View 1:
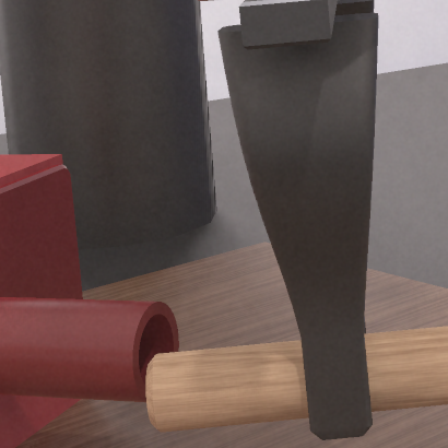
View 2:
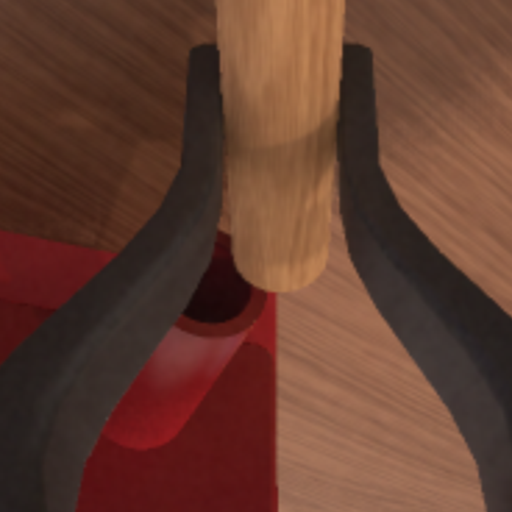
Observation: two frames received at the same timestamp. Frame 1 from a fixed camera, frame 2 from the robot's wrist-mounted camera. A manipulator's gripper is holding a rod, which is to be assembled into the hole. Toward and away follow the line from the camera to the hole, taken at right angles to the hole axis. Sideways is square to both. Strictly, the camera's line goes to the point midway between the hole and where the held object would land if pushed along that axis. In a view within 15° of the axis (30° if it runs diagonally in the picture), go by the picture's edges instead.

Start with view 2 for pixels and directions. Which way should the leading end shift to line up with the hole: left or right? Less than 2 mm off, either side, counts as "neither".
left
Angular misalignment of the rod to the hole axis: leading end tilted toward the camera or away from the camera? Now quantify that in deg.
away, 9°
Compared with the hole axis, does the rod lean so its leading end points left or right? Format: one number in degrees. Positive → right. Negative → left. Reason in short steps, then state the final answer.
Leading end at (280, 255)
30 mm back along its center line: (280, 123)
If it were straight, that would be at (362, 127)
The difference has a component of 72.5 px left
At about 8.61 px/mm, that's 72.5 / 8.61 = 8.4 mm
Its tail end leans asin(8.4 / 30) = 16° that way, so its leading end points right
Answer: 16
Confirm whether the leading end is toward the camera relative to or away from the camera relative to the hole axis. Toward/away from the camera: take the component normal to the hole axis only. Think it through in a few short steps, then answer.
View 2: leading end at (280, 255), hole at (205, 280)
View 1: leading end at (151, 393), hole at (156, 351)
Let g be the gap along the axis, d the offset away from view 2's camera, and s the offset to the right in view 2
s ≈ 6.9 mm
In view 2 it looks 8.0 mm out along the axis: 0.55 g + 0.84 d - 0.04 s = 8.0
In view 1 it looks -0.3 mm out along the axis: 0.89 g - 0.04 d - 0.46 s = -0.3
Solving: g = 3.6 mm, d = 7.5 mm
Answer: away
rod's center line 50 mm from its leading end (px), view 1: (442, 365)
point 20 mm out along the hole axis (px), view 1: (260, 355)
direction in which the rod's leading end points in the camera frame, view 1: [-1.00, 0.09, -0.02]
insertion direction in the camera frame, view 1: [-0.95, 0.03, 0.30]
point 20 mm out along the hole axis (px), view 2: (249, 202)
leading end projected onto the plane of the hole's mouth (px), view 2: (272, 268)
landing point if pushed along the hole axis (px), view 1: (133, 392)
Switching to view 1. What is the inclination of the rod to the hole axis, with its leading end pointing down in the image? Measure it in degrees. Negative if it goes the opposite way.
8
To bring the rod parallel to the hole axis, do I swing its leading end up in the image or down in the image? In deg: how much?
up, 8°
